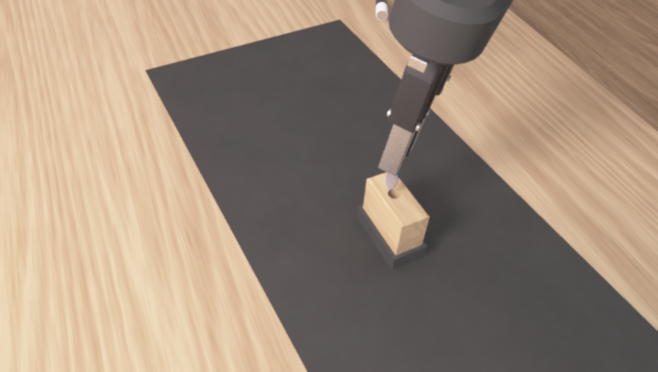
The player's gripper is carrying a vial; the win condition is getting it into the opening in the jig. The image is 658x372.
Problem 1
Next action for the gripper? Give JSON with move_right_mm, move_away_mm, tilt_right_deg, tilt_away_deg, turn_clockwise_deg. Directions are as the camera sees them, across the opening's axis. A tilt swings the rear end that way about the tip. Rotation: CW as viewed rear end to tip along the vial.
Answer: {"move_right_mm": 3.8, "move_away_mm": 3.0, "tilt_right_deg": -1, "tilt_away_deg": -3, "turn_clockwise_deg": 0}
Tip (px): (389, 190)
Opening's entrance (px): (394, 193)
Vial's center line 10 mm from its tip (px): (391, 180)
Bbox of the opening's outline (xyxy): [387, 188, 401, 198]
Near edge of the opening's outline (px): (393, 198)
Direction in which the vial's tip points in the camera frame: [-0.07, 0.71, 0.71]
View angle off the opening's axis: 43°
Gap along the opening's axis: 6.2 mm
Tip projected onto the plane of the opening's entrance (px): (388, 195)
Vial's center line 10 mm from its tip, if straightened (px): (391, 181)
